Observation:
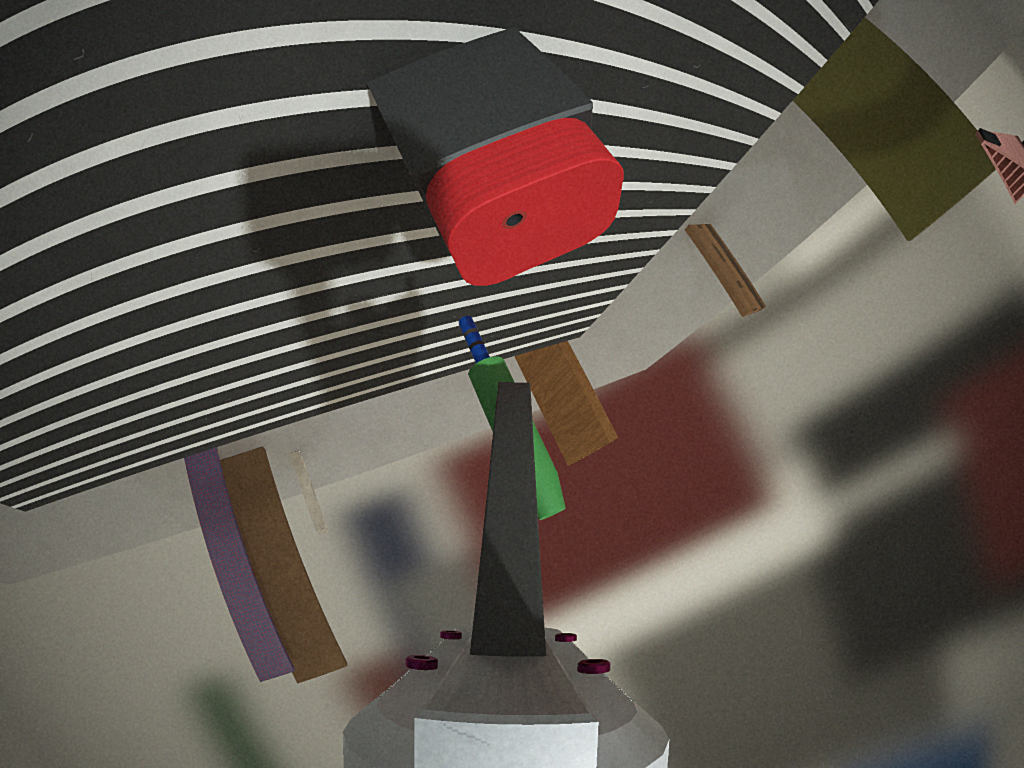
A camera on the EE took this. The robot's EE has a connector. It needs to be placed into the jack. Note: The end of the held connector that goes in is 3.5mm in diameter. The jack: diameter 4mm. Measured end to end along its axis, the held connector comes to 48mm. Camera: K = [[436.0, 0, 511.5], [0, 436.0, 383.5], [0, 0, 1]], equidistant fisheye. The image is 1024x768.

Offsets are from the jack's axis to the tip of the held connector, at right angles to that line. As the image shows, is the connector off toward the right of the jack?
No
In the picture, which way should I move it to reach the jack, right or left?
right
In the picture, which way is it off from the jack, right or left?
left
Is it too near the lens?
No
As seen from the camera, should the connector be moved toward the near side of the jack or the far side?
near
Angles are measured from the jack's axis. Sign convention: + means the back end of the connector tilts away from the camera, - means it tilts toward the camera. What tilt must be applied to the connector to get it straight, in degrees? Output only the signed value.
+8
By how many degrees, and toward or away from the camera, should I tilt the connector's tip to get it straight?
8 degrees, toward the camera.
